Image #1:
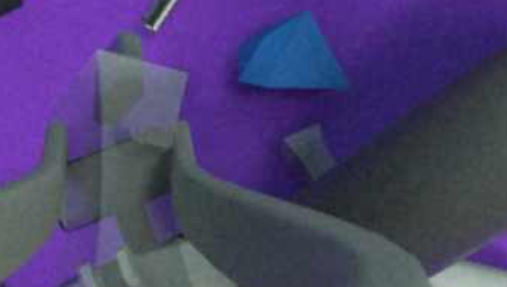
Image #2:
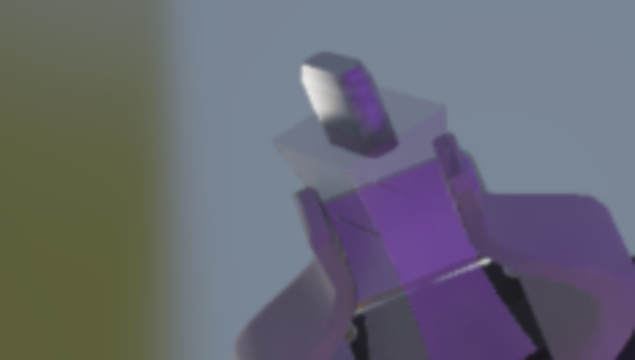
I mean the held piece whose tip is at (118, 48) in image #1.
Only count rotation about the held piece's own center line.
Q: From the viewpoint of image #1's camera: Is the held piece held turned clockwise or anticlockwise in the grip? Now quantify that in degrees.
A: Clockwise, 24.8°
